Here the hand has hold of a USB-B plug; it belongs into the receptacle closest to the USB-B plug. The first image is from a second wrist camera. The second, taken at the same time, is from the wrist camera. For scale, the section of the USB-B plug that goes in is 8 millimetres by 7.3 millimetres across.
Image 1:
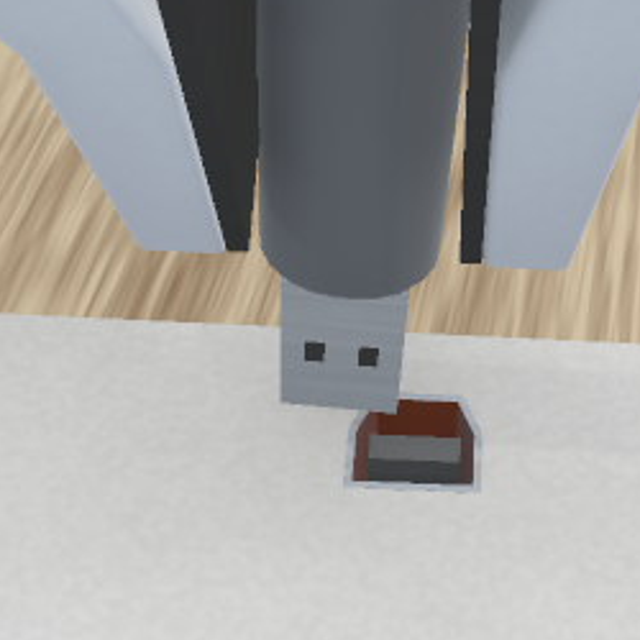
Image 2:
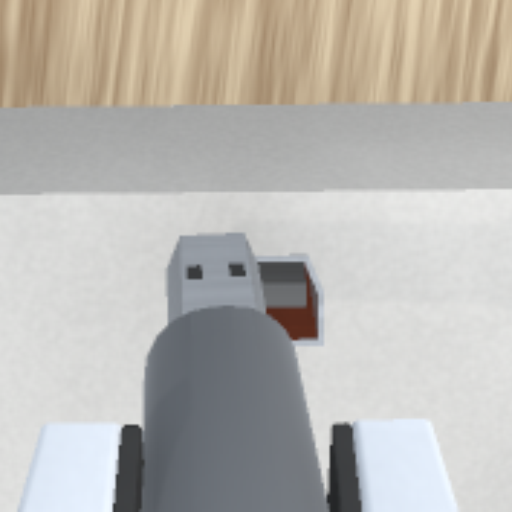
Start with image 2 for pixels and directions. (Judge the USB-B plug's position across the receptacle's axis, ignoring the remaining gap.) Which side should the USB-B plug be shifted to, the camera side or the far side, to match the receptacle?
The far side, 4.3 mm.
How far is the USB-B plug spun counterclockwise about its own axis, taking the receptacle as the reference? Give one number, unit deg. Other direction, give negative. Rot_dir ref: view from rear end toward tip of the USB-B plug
0
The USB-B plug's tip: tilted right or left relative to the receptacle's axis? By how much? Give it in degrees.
4 deg left
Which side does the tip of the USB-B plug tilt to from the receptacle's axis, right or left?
Left
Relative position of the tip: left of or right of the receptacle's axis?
Left
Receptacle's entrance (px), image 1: (415,440)
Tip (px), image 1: (342,371)
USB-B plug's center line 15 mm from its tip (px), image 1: (352,209)
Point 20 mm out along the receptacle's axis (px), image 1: (417,225)
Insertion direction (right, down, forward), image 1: [-0.06, 0.61, 0.79]
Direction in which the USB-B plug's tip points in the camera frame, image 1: [-0.13, 0.61, 0.78]
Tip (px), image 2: (212,272)
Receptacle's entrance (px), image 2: (272,300)
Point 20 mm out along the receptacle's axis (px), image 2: (285,483)
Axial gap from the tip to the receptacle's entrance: 2.2 mm
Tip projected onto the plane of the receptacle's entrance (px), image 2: (212,257)
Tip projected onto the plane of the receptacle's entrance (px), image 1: (343,392)
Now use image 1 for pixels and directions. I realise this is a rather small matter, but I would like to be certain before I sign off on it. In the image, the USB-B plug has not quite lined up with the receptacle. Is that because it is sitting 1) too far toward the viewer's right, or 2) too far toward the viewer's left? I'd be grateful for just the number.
2
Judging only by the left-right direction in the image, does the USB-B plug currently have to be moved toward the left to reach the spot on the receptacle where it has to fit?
No
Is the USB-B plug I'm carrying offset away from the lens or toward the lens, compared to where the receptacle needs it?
It's offset away from the lens.
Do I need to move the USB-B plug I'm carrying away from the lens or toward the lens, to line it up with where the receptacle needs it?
I need to move it toward the lens.
